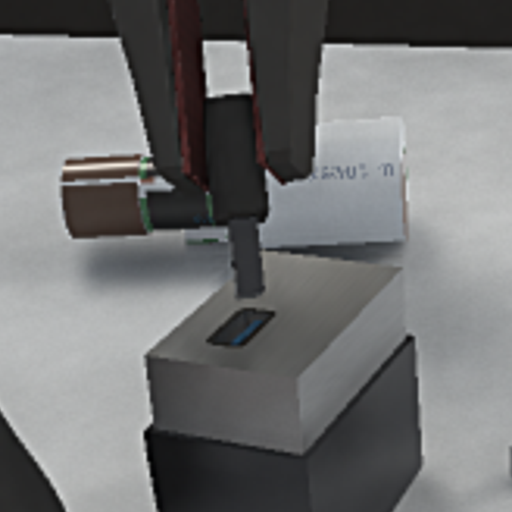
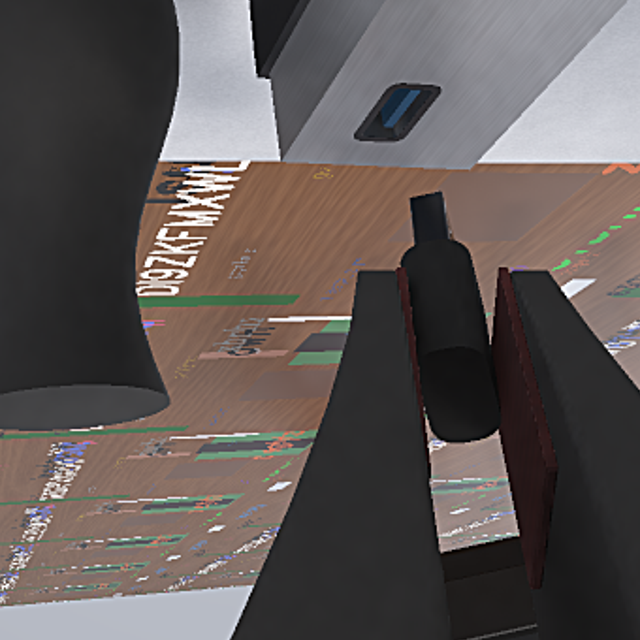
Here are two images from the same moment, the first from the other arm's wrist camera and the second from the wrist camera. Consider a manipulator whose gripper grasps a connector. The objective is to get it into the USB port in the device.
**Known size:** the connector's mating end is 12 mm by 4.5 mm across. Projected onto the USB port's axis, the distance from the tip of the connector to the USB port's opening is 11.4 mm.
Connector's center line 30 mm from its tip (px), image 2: (457, 392)
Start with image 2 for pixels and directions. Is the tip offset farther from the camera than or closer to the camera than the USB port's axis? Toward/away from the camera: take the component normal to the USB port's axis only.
Farther
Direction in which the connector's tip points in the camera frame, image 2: [0.00, -0.57, 0.82]
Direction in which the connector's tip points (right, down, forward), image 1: [0.11, 0.99, 0.11]
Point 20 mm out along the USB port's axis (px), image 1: (231, 217)
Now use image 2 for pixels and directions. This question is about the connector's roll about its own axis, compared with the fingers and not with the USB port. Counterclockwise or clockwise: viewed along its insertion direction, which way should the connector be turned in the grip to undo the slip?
It should be turned clockwise in the grip.
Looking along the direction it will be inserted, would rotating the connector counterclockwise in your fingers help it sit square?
No
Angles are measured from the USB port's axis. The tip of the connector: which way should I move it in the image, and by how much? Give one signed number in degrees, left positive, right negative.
1.9°
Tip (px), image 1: (250, 295)
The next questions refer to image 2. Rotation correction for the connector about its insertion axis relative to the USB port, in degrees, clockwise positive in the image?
+31.8
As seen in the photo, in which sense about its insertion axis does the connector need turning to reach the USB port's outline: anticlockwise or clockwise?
clockwise
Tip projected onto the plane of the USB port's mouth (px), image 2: (420, 152)
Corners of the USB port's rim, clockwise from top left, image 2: (396, 87), (434, 90), (396, 138), (360, 136)
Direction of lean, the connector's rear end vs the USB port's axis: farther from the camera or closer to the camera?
Closer
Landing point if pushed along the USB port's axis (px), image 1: (255, 358)
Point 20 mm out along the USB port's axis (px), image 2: (422, 255)
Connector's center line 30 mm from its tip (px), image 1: (228, 107)
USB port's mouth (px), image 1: (241, 327)
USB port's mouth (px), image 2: (396, 113)
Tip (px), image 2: (434, 227)
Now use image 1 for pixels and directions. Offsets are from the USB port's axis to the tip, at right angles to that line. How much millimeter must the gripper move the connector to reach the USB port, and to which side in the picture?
1.9 mm to the left
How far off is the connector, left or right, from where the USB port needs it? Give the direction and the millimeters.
1.9 mm right
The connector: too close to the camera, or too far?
Too close
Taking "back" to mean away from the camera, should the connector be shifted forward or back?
back
